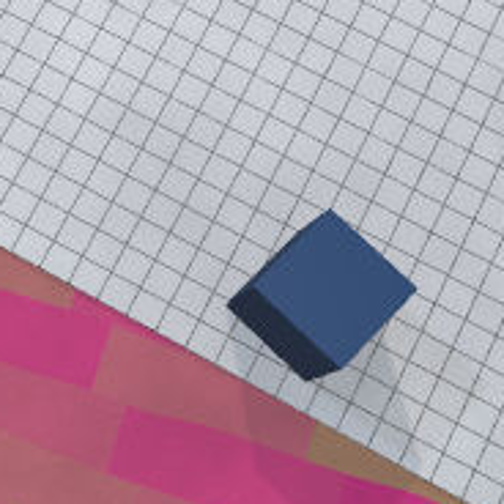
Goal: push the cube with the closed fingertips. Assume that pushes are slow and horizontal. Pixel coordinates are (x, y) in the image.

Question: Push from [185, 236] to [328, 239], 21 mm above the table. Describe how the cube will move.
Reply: It slides, and turns clockwise by about 20° (seen from above).
